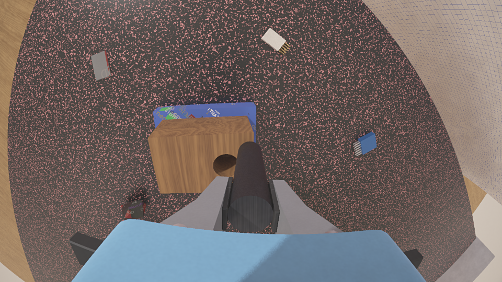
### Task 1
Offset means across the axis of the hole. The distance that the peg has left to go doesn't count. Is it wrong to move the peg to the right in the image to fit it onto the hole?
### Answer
Yes
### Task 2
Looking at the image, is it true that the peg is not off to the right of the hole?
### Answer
No
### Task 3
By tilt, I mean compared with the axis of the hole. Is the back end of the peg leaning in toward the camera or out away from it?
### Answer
toward
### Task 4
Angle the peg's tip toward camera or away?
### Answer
toward
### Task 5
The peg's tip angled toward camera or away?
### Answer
away
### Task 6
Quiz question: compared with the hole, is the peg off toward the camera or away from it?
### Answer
Toward it
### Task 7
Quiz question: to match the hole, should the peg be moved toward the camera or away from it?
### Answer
Away from it
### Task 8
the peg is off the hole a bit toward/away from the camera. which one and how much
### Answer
toward, 10.6 mm
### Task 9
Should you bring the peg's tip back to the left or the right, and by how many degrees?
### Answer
The left, 6°
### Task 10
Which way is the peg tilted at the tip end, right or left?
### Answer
Right
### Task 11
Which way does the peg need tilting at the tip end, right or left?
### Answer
Left
